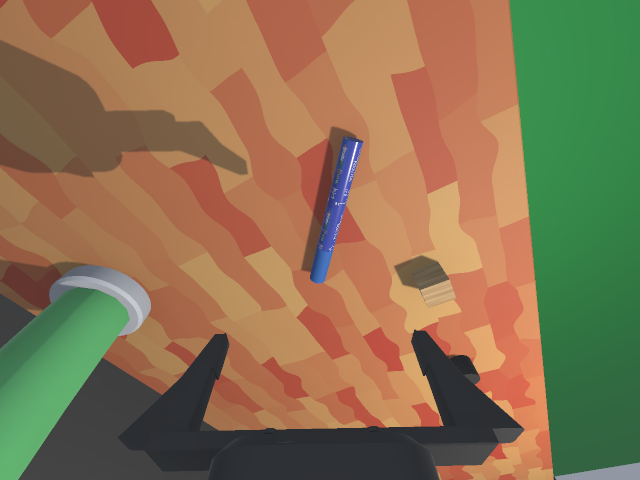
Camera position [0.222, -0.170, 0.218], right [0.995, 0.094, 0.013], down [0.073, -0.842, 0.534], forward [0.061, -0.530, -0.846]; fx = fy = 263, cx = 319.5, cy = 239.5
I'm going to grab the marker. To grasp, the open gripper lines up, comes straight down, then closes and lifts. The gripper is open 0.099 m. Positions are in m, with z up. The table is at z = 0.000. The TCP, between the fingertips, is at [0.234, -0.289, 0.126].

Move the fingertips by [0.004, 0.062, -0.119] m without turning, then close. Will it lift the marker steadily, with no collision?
Yes.

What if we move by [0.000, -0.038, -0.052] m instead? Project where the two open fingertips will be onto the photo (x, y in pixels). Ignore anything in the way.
[251, 313] and [378, 310]

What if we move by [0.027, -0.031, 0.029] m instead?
[271, 427] and [463, 423]

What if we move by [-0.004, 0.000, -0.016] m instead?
[228, 315] and [396, 312]

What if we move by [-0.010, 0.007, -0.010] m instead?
[212, 313] and [392, 310]

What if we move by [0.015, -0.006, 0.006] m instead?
[253, 356] and [439, 353]

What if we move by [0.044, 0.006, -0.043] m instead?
[312, 282] and [459, 279]

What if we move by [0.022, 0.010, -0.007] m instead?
[271, 317] and [453, 314]

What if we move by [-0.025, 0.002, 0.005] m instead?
[175, 342] and [369, 338]
